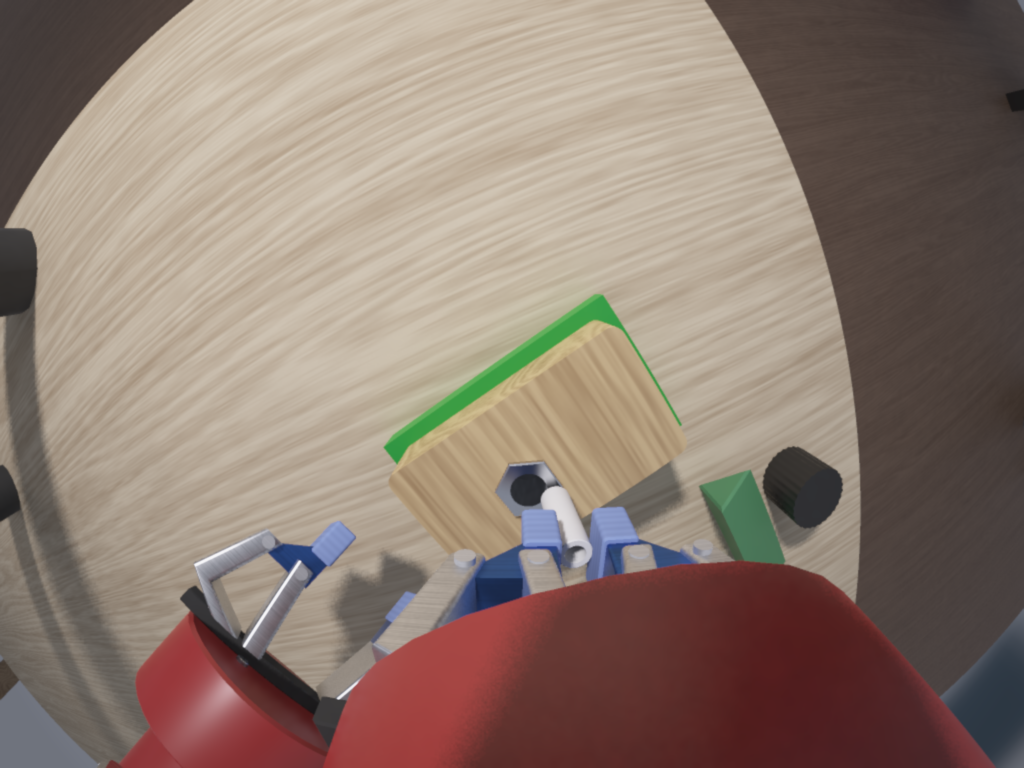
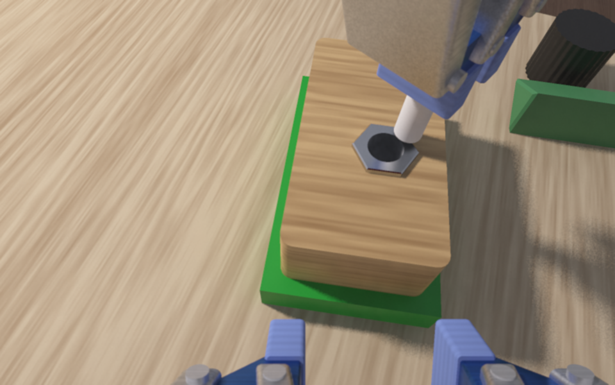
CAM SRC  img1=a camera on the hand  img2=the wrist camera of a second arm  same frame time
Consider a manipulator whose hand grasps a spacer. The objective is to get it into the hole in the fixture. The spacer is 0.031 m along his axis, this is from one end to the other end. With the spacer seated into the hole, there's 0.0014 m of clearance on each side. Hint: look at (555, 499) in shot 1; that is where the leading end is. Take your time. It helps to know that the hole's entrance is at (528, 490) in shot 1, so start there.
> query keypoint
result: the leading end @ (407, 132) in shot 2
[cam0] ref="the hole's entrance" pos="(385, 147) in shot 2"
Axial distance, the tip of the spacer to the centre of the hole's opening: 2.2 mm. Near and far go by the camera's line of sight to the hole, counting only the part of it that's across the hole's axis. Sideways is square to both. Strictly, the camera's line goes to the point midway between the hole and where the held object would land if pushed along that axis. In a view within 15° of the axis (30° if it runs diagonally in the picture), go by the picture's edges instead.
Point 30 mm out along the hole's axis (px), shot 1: (533, 542)
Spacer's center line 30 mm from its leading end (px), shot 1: (575, 552)
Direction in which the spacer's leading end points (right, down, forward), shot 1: [-0.08, -0.22, 0.97]
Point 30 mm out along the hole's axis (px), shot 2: (408, 78)
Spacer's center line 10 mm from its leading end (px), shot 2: (417, 110)
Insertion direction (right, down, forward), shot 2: [-0.04, 0.52, 0.85]
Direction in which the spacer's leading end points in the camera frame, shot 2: [-0.09, 0.56, 0.82]
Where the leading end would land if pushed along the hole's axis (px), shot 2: (406, 136)
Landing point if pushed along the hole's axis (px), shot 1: (554, 496)
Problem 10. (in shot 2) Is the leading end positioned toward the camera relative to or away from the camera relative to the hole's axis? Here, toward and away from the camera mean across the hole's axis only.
Away
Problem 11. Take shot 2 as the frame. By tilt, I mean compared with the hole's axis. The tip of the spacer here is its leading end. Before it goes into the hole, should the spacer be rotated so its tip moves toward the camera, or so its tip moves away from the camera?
It should be rotated so its tip moves away from the camera.
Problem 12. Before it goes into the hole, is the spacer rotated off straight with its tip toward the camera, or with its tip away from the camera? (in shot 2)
It's rotated with its tip toward the camera.
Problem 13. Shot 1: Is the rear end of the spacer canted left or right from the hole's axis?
Right
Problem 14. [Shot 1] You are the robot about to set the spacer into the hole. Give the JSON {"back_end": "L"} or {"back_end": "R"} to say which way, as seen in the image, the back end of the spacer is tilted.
{"back_end": "R"}
